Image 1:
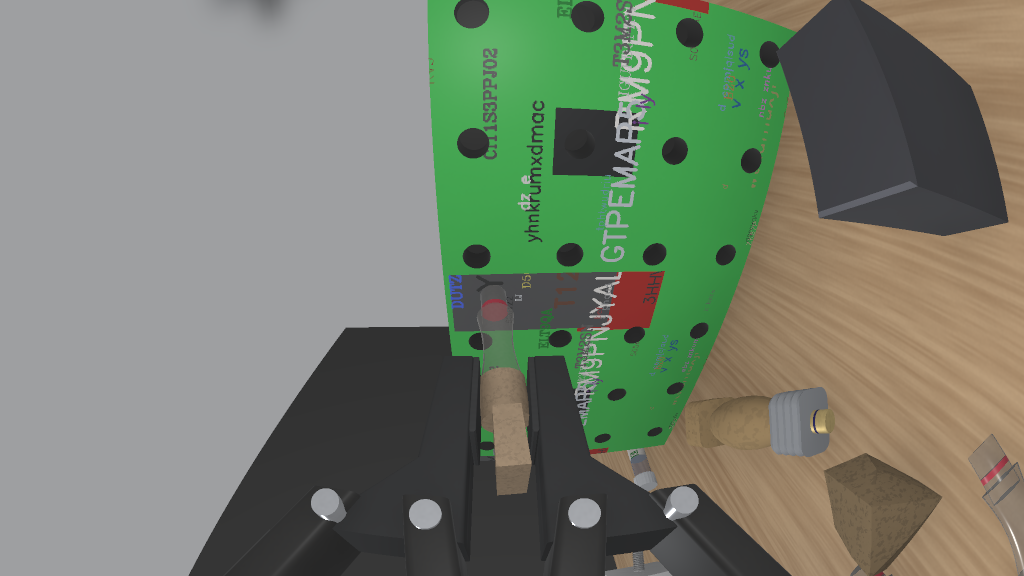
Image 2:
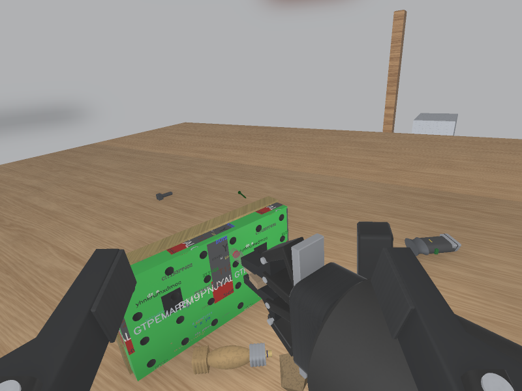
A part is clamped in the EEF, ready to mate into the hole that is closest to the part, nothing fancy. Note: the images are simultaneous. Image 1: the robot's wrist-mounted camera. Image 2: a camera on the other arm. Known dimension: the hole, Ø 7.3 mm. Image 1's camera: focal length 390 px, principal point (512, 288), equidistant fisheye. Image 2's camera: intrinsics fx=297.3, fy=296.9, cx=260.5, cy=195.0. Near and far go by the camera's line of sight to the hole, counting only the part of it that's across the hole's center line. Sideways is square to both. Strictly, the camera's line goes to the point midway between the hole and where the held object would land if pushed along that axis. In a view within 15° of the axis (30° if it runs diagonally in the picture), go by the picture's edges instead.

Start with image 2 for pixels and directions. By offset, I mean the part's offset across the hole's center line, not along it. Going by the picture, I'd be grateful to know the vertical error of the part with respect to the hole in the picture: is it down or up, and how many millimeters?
Down, 7.4 mm

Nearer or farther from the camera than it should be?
nearer

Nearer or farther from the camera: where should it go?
farther

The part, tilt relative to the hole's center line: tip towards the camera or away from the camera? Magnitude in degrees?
away, 2 degrees

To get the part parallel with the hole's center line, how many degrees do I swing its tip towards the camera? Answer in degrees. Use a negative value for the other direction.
2
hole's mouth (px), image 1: (476, 256)
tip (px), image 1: (493, 294)
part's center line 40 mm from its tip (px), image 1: (508, 439)
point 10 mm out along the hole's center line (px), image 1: (476, 277)
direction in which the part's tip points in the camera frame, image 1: [-0.10, -0.66, 0.75]
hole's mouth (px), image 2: (232, 240)
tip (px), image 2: (232, 251)
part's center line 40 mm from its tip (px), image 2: (259, 276)
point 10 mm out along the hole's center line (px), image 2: (239, 245)
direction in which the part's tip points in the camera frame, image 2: [-0.57, -0.33, 0.76]
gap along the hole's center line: 8.0 mm
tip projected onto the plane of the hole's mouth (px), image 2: (227, 247)
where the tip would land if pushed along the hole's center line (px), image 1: (492, 276)

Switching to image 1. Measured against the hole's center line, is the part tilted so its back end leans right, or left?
right

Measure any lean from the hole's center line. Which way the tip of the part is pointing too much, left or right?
It points too much to the left.

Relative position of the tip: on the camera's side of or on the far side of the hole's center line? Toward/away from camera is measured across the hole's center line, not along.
far side

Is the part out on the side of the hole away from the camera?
Yes
